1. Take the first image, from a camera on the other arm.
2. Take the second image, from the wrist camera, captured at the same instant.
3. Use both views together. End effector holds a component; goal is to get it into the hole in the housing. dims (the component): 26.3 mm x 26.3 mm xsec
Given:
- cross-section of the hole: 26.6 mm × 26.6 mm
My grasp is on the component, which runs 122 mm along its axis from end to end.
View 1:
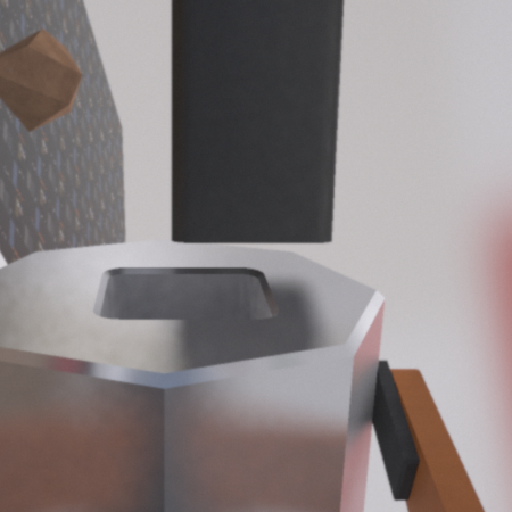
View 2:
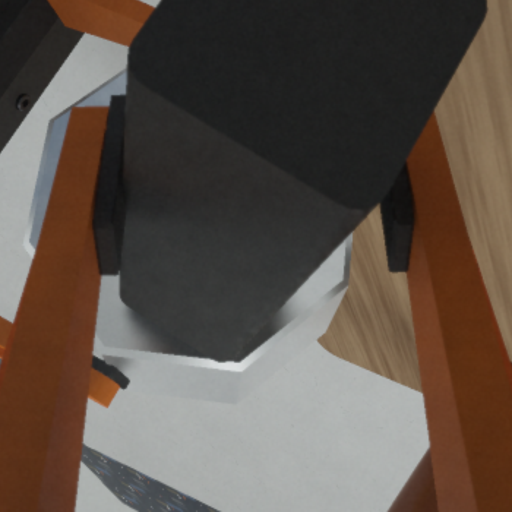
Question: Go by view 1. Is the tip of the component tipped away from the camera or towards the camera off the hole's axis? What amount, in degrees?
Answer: Towards, 6°
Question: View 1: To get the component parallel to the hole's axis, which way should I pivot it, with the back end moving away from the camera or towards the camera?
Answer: Towards
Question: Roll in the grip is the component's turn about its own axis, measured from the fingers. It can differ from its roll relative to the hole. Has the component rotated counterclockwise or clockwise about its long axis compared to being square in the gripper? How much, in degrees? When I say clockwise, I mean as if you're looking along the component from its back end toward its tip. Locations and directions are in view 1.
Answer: Clockwise, 31°
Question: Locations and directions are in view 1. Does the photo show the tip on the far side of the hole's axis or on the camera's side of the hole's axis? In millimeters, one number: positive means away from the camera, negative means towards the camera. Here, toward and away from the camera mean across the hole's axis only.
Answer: 12.1
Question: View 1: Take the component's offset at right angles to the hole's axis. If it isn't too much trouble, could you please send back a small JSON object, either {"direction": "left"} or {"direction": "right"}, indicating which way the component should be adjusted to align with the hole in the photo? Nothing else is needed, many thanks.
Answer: {"direction": "left"}
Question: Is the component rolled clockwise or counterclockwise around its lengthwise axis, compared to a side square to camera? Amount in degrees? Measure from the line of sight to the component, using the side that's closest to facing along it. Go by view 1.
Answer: Counterclockwise, 4°
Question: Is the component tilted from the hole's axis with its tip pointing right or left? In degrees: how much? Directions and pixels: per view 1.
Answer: 0°
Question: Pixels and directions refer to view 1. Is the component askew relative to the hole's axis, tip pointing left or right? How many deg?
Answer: 0°
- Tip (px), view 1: (246, 232)
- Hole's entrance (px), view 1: (184, 290)
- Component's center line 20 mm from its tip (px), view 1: (249, 114)
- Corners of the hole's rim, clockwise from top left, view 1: (109, 268), (256, 268), (275, 317), (97, 317)
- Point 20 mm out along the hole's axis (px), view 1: (185, 168)
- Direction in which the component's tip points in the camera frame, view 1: [0.00, 0.97, 0.26]
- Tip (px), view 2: (205, 275)
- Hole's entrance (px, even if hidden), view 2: (185, 210)
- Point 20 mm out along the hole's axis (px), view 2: (182, 180)
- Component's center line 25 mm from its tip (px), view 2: (216, 248)
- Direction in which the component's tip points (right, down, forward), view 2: [-0.12, 0.36, 0.92]
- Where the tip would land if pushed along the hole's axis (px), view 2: (205, 283)
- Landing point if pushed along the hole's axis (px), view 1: (245, 271)
